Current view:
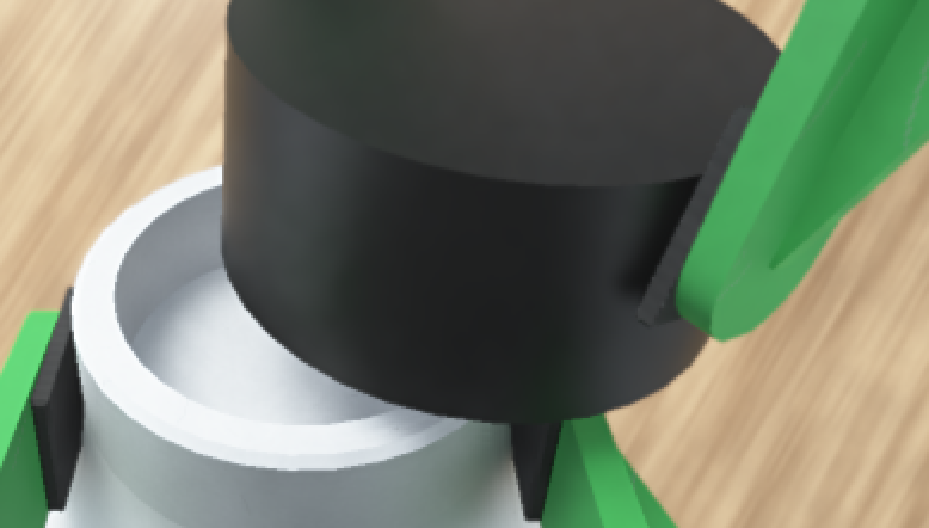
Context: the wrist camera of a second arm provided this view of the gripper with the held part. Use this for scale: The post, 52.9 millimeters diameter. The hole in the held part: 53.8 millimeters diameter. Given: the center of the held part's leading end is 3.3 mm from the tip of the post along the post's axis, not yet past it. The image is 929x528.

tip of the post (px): (302, 282)
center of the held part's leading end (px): (466, 246)
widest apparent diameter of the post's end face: 439 px
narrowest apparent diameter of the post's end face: 295 px
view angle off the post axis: 48.2 deg
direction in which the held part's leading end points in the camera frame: [-0.08, 0.81, 0.58]
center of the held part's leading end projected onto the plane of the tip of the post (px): (463, 267)
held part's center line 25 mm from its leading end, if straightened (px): (494, 59)

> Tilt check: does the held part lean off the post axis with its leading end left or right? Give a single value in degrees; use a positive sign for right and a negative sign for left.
-2.1

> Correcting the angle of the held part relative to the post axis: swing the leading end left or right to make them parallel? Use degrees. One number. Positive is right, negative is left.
2.1

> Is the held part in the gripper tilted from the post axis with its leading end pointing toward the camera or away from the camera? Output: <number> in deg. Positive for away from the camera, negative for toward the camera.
-3.3

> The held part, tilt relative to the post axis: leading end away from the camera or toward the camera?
toward

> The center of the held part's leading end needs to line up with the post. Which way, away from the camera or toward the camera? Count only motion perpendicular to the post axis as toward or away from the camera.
toward

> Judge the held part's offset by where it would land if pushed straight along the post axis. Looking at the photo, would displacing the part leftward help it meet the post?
Yes

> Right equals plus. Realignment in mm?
-18.7 mm
